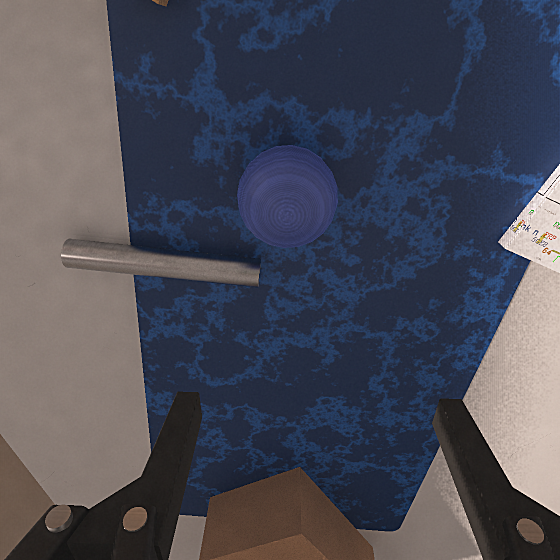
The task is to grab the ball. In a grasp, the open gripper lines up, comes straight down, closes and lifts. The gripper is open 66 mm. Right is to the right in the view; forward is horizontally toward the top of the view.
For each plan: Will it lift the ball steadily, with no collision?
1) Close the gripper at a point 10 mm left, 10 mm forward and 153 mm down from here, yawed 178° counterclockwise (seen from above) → Yes.
